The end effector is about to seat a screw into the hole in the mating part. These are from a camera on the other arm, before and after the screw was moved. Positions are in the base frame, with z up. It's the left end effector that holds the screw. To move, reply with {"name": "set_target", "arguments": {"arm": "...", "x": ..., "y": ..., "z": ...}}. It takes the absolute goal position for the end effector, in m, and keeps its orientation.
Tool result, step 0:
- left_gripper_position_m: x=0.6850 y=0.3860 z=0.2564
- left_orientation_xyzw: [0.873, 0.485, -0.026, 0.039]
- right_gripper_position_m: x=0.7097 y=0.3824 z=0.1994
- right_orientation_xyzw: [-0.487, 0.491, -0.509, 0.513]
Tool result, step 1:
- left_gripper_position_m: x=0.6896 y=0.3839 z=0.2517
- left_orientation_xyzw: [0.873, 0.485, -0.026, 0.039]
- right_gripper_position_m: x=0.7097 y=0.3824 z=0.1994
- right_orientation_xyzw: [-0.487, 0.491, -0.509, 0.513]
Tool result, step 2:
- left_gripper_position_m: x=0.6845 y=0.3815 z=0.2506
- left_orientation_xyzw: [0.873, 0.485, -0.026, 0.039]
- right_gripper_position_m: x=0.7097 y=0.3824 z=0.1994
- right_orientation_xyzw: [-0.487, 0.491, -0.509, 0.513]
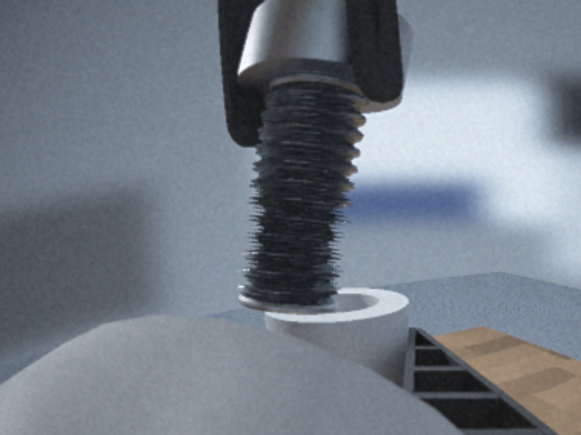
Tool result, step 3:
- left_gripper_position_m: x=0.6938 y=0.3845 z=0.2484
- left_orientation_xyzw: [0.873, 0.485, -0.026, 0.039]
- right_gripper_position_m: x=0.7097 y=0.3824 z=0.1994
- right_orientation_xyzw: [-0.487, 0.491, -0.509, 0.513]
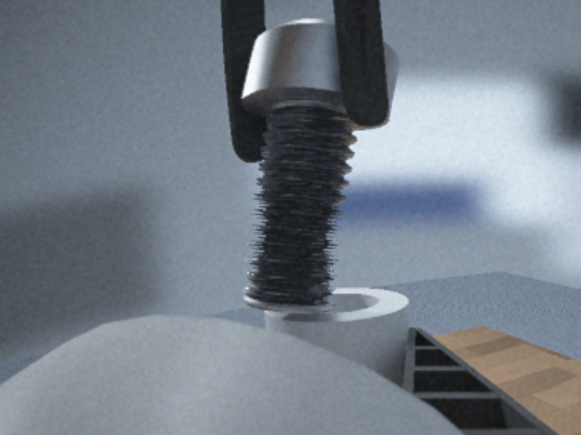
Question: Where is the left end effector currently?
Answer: x=0.6938 y=0.3845 z=0.2484
